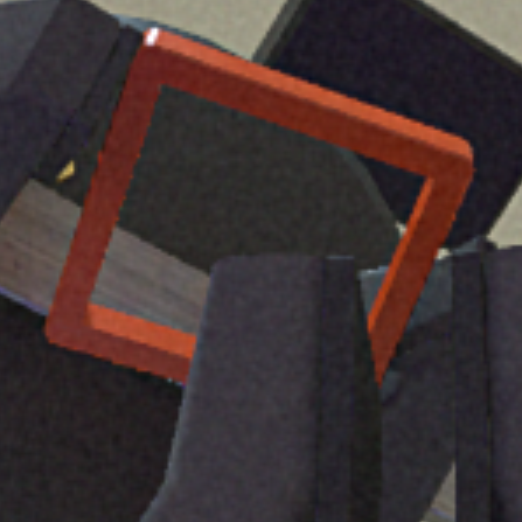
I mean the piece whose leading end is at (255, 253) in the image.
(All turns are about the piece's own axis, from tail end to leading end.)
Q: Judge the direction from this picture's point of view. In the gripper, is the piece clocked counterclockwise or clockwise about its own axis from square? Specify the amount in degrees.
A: Counterclockwise, 13°
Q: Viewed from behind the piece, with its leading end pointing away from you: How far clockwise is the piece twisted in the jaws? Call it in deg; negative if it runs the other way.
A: 13
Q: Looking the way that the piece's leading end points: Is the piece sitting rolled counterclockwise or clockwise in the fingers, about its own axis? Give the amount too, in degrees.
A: Clockwise, 13°
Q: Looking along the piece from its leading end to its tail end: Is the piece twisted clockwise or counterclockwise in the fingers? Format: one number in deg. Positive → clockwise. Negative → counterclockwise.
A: -13
